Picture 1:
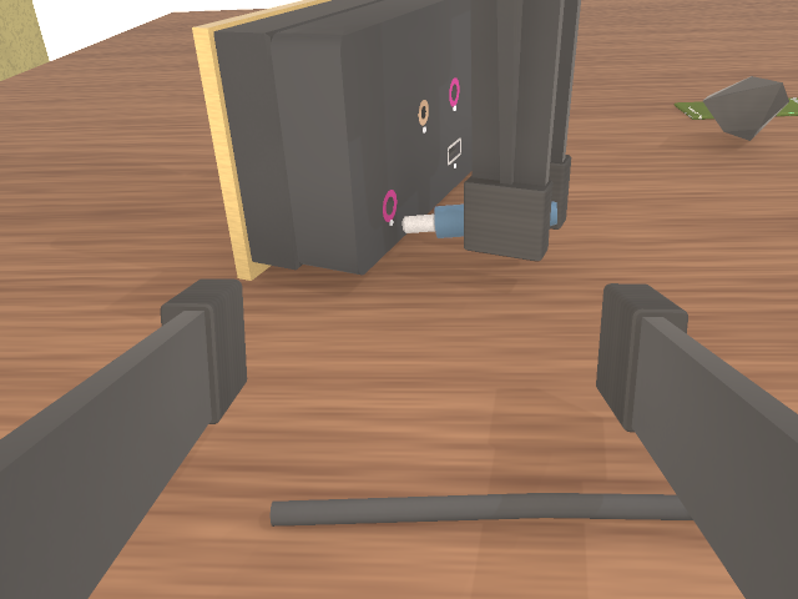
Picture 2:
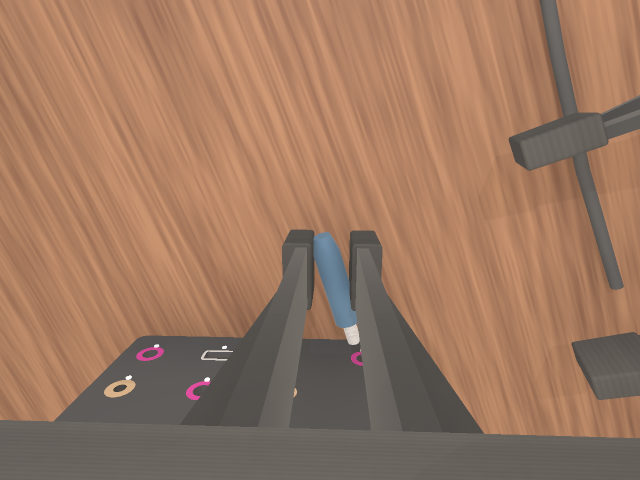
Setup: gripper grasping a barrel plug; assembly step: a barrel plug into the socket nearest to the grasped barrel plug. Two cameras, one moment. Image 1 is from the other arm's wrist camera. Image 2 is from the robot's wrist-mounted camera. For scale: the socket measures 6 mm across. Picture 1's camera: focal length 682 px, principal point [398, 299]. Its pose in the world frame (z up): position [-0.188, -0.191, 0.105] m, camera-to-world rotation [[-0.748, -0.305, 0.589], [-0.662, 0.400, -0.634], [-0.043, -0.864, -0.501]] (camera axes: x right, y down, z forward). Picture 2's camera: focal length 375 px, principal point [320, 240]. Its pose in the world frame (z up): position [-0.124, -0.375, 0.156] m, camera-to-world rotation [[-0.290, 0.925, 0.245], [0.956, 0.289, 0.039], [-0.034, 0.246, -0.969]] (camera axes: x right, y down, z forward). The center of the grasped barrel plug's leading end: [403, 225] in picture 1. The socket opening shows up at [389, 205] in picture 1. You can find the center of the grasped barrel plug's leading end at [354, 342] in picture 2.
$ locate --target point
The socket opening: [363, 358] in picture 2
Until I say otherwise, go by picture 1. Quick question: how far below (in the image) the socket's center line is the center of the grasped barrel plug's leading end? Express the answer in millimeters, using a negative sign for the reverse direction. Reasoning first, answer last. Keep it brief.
Leading end at [403, 225], socket at [389, 205]
Gap along the axis ≈ 3.0 mm
Pushed straight in, it lands at [395, 223]
Its miss has a component of 17.0 px down in the image
Scale that way ≈ 3.12 px/mm
Offset = 17.0 / 3.12 = 5.4 mm
Answer: 5.4

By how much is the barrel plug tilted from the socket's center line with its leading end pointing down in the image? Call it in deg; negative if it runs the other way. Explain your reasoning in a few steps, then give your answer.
Leading end at [403, 225]
30 mm back along its center line: [495, 217]
If it were straight, that would be at [491, 238]
The difference has a component of 20.9 px up in the image
At about 3.21 px/mm, that's 20.9 / 3.21 = 6.5 mm
Its rear end leans asin(6.5 / 30) = 13° that way, so its leading end points down in the image
Answer: 13

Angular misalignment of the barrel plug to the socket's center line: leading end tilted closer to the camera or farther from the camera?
Closer

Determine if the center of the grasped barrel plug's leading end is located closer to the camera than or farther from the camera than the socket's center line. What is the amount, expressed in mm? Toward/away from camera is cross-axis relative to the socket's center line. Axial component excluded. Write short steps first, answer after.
Picture 1: leading end at [403, 225], socket at [389, 205]
Picture 2: leading end at [354, 342], socket at [363, 358]
Let g be the gap along the axis, d the offset away from picture 1's camera, and s the offset downward in picture 1
s ≈ 5.5 mm
In picture 1 it looks 5.2 mm out along the axis: 0.91 g + 0.42 d - 0.01 s = 5.2
In picture 2 it looks -3.9 mm across the axis (right is positive): -0.94 d + 0.34 s = -3.9
Solving: g = 2.9 mm, d = 6.1 mm
Answer: 6.1 mm farther
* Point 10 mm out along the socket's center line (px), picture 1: [418, 209]
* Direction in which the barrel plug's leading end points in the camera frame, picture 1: [-0.98, 0.06, 0.19]
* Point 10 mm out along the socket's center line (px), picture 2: [364, 335]
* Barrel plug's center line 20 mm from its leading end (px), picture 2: [341, 301]
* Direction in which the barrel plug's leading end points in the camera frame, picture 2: [0.29, 0.90, 0.33]
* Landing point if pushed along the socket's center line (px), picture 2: [354, 348]

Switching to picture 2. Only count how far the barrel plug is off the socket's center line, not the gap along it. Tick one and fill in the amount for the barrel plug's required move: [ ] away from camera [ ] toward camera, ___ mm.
Toward camera, 7.3 mm

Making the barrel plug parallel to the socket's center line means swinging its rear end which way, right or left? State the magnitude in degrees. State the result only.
16 deg right

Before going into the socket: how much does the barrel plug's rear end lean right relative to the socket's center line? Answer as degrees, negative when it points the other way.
-16
